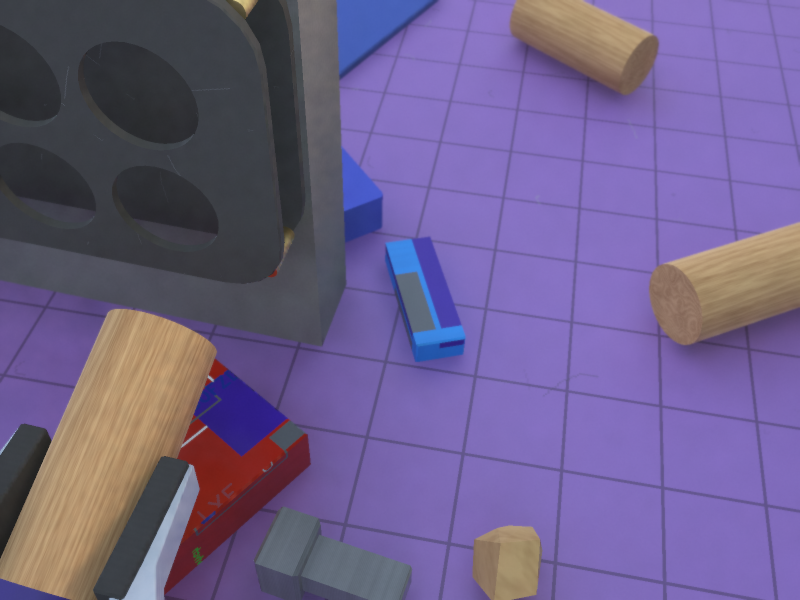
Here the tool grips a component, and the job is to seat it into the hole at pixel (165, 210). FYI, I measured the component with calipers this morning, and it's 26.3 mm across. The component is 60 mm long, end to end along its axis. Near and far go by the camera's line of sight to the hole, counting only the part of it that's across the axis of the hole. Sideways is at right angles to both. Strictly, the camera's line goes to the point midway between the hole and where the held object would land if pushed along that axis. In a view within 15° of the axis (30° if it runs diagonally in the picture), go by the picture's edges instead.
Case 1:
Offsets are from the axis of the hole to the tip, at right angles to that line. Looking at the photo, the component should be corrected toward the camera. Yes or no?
Yes
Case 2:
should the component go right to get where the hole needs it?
no
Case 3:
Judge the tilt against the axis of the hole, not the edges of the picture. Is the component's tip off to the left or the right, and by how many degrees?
The left, 7°
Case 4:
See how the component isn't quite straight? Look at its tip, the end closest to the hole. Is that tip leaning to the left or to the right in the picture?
Left
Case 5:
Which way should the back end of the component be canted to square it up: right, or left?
It should be canted left.
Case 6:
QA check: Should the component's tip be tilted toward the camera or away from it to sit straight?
The tip should be tilted 17° away from the camera.
